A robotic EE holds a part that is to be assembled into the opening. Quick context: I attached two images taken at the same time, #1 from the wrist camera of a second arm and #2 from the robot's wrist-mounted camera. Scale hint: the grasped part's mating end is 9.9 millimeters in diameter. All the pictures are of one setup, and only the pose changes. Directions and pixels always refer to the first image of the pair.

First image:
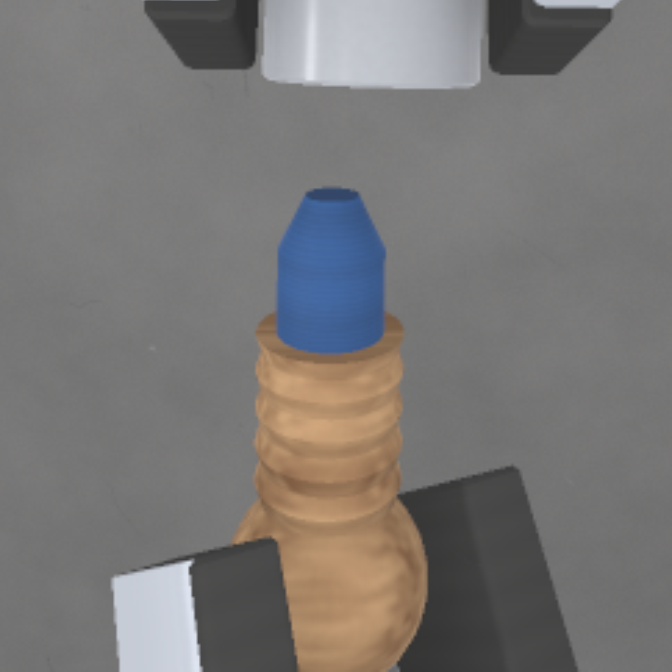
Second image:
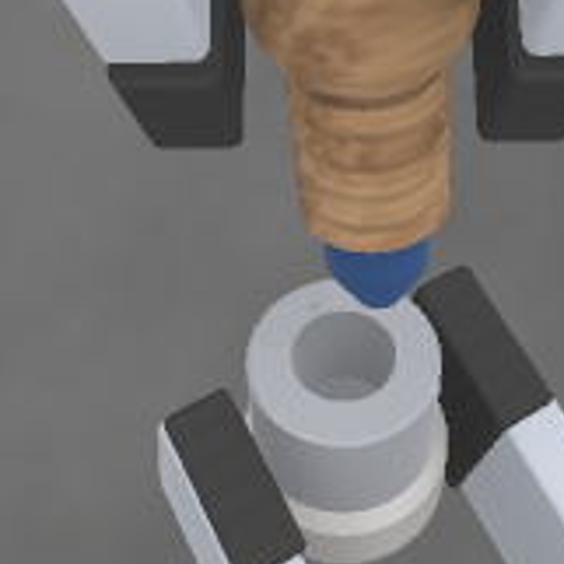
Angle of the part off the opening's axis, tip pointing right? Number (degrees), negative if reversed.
-0.9

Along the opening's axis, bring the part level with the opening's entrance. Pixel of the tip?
(336, 81)

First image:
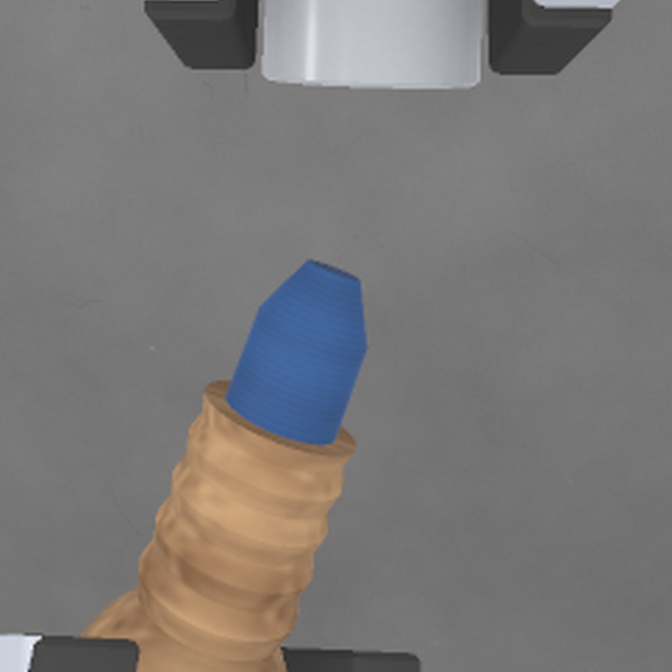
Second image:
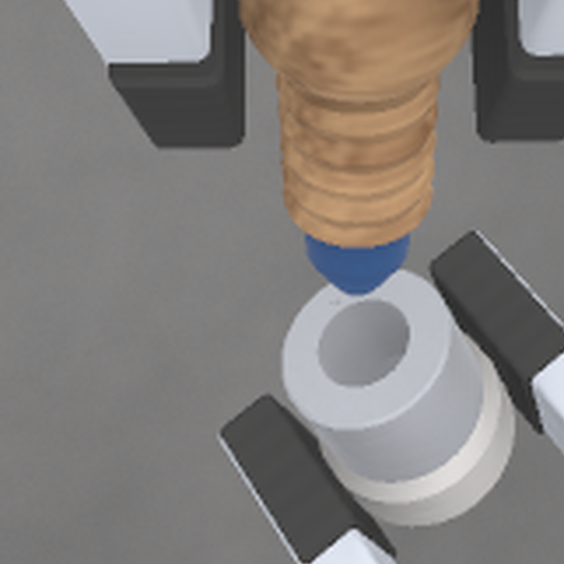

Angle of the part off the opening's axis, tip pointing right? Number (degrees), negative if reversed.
18.7

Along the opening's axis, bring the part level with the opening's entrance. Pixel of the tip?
(340, 83)

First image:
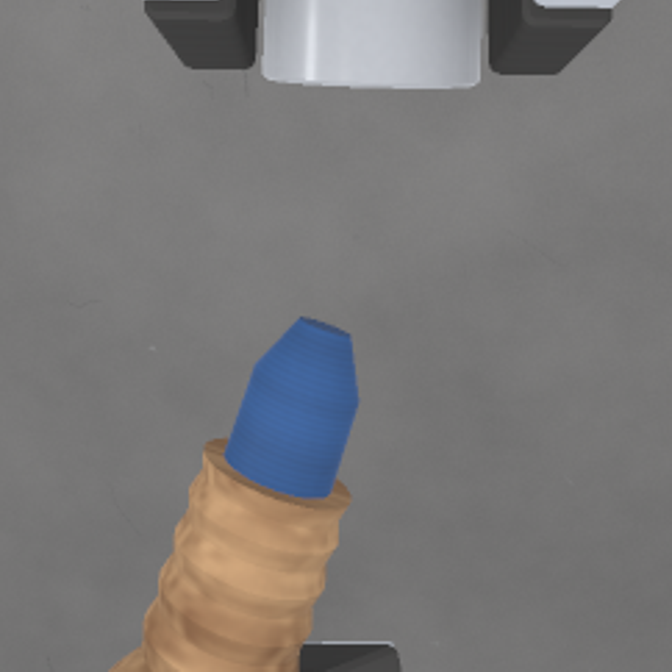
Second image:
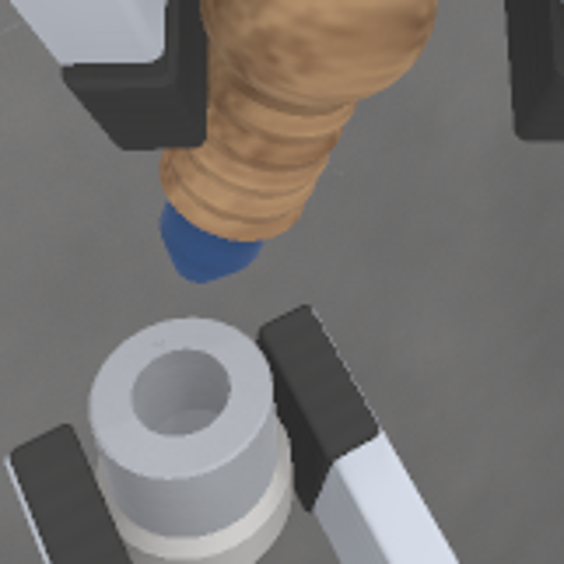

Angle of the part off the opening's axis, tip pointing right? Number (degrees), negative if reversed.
17.1

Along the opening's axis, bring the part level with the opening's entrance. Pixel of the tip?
(333, 81)

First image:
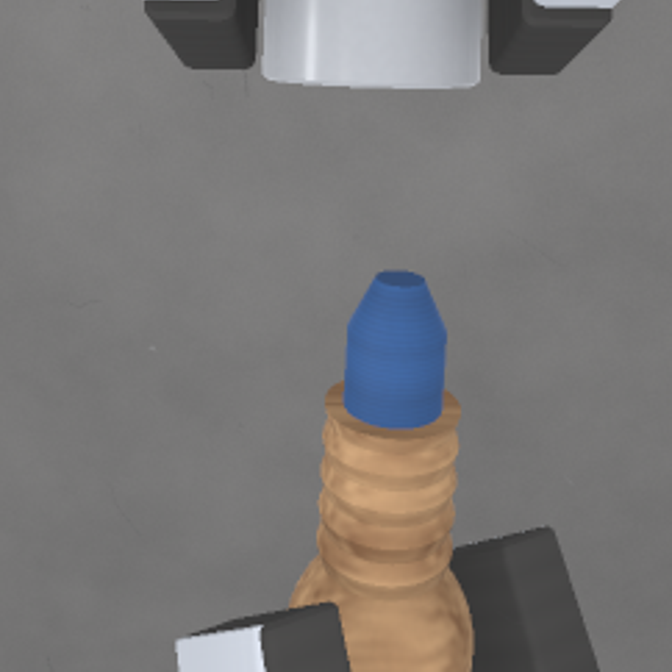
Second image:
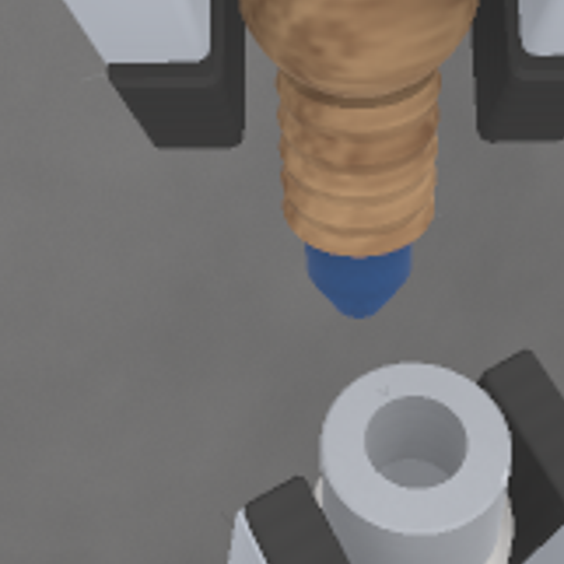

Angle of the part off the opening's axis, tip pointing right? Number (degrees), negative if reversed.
1.7

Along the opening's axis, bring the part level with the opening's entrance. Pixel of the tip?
(406, 79)

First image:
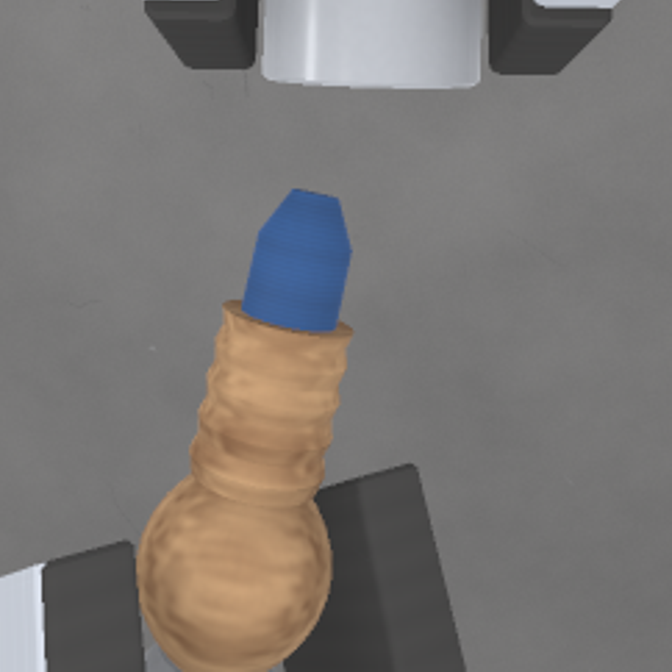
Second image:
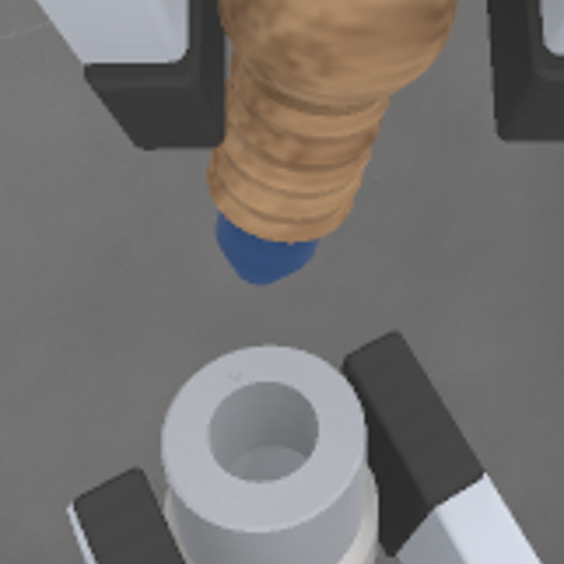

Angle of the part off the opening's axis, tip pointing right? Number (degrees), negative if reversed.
10.4

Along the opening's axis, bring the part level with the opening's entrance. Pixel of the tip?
(319, 74)

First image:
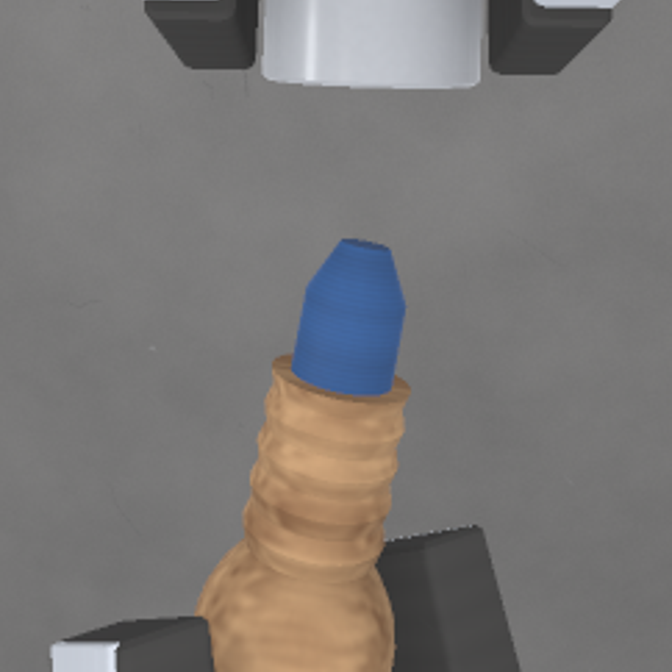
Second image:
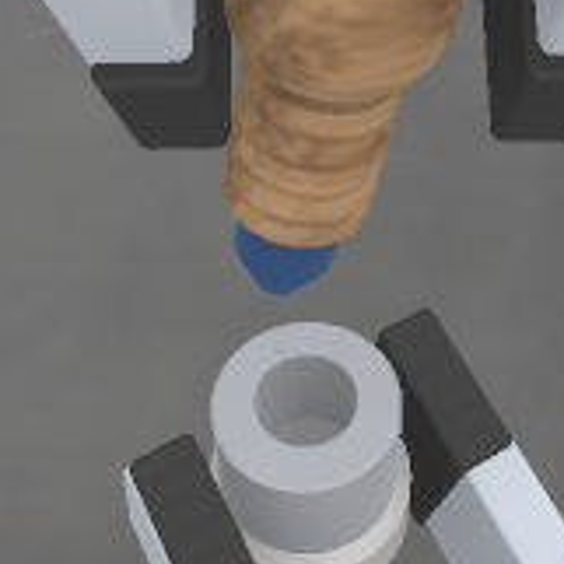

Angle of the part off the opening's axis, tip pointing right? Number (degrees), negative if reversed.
8.9

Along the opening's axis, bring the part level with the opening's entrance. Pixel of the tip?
(371, 78)
